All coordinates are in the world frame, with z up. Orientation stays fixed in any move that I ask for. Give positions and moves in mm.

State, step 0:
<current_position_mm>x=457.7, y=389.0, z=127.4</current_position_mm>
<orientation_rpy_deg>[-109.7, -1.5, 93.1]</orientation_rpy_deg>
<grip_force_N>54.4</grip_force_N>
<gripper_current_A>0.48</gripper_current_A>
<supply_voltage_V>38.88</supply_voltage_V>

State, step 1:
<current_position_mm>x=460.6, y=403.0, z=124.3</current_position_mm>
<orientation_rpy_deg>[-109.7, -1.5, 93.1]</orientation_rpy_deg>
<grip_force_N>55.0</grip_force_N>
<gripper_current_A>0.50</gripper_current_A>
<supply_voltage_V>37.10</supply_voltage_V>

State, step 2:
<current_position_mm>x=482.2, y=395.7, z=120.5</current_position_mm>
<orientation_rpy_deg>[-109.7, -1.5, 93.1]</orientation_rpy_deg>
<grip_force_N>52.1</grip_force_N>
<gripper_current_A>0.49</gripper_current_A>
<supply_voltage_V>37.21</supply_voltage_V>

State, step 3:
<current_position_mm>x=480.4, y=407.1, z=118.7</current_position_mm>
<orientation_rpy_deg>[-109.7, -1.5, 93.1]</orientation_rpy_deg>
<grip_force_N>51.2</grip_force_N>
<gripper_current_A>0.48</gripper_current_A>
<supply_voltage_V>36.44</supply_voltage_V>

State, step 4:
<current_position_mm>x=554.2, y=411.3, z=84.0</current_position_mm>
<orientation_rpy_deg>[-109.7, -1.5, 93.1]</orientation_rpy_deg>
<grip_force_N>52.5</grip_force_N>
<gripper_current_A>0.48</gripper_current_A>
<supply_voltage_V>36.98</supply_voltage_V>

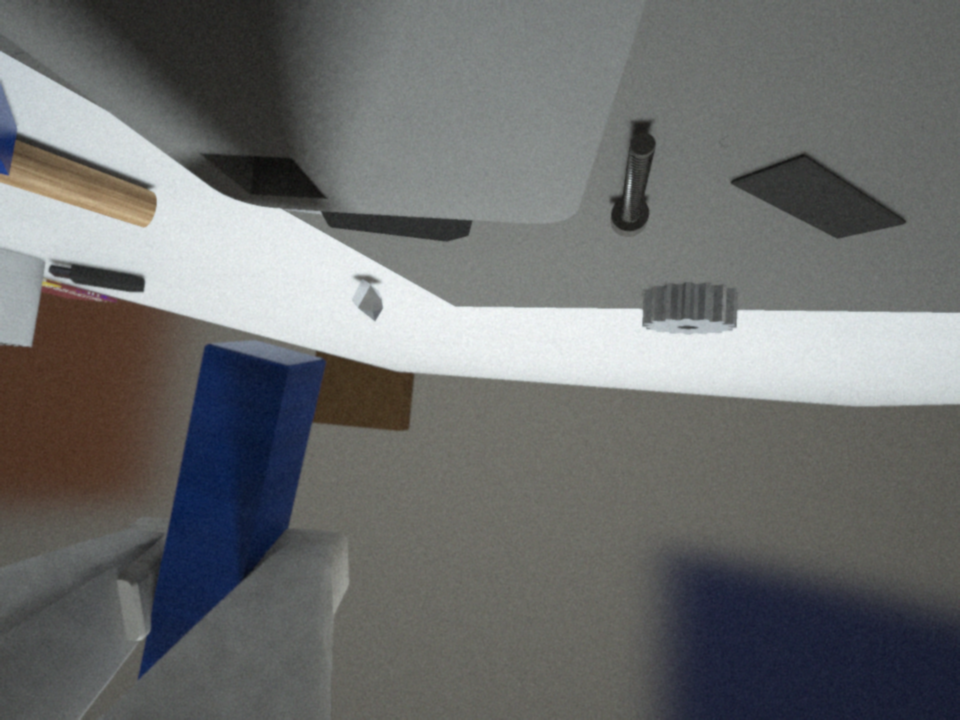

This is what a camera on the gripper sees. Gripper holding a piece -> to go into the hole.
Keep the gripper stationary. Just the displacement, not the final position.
x=0.0, y=0.0, z=0.0

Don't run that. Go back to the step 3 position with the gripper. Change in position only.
x=-73.8, y=-4.2, z=34.7

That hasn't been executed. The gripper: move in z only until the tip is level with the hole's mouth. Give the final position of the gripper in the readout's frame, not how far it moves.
x=554.2, y=411.3, z=58.4
